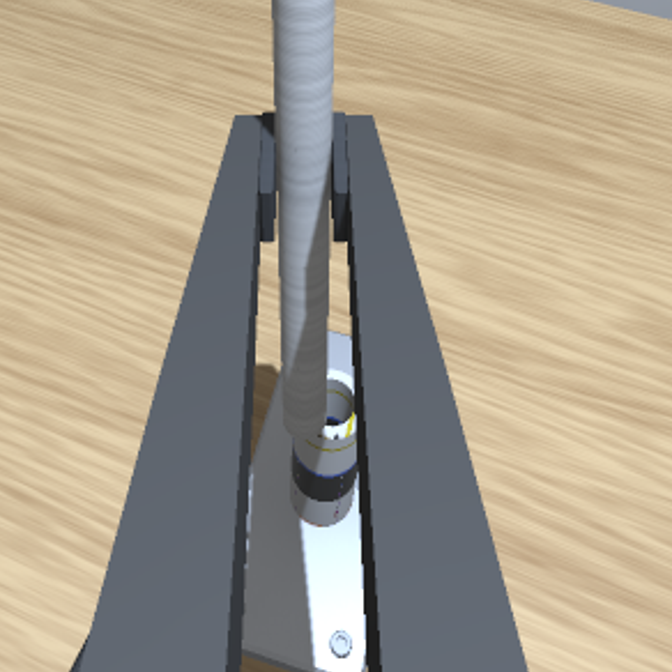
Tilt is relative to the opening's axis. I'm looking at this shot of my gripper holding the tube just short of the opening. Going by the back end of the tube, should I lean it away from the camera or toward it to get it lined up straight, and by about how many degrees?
Toward the camera, 3°
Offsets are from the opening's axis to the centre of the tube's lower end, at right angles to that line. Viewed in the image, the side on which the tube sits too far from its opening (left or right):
Left
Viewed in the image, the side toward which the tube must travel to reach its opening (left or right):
Right
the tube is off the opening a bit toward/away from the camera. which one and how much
toward, 4 mm
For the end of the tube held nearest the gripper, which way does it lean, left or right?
left
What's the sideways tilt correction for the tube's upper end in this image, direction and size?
Right, 3°
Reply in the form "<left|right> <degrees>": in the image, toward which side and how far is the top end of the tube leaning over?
left 3
